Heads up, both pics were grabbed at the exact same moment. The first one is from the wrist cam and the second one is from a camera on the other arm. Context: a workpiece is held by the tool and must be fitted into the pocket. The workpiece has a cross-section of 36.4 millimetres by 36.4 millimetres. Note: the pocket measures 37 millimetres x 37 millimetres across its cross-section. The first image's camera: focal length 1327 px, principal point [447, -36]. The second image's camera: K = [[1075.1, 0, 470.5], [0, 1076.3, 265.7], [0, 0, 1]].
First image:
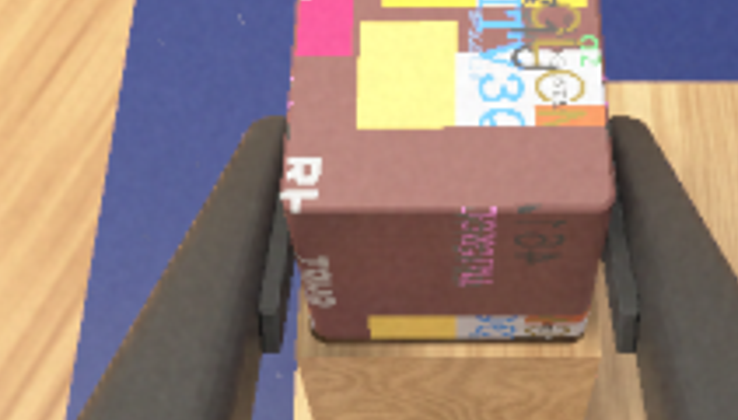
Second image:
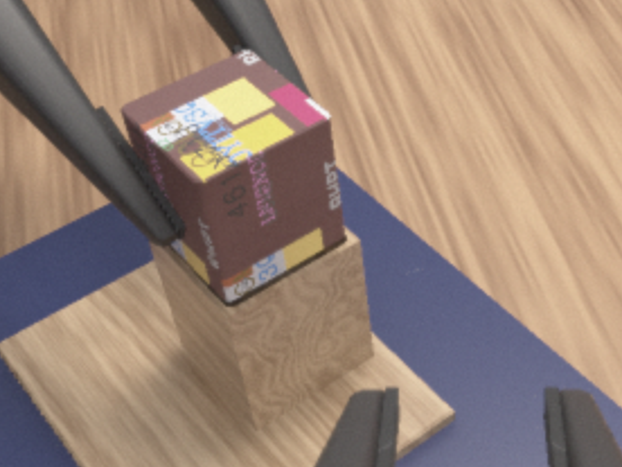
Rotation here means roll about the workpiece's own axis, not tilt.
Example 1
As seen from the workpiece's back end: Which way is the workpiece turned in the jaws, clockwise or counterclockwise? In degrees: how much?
0 degrees
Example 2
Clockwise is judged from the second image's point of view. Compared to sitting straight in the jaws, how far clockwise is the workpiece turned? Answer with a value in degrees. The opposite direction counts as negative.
0
